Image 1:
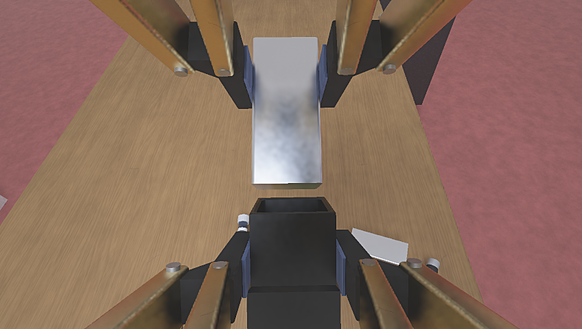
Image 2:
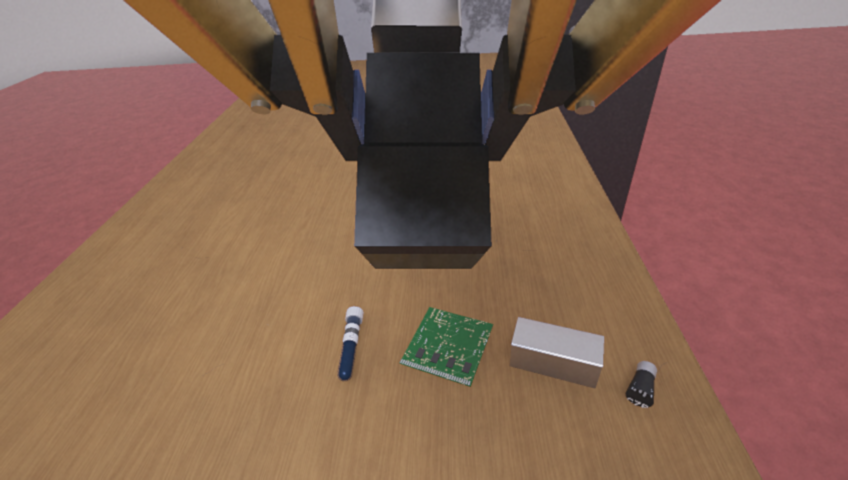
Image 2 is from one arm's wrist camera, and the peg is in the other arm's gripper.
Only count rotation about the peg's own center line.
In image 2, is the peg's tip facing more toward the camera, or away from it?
toward
